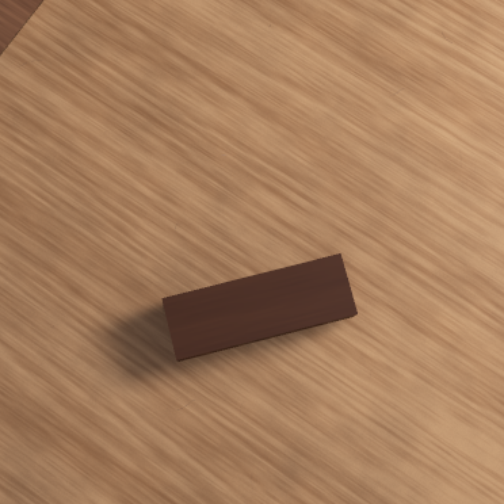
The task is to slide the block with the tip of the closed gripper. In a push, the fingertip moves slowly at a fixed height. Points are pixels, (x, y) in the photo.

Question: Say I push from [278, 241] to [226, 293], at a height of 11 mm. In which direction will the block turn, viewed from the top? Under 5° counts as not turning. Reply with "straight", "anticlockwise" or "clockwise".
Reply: anticlockwise
